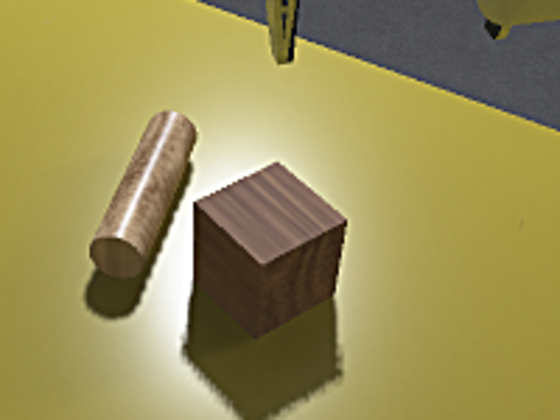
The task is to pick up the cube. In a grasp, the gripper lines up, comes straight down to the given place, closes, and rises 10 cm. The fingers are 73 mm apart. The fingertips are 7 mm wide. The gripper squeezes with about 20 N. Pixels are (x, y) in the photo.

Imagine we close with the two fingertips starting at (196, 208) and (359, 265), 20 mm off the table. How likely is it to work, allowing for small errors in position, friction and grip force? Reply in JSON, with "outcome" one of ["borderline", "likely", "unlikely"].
{"outcome": "borderline"}
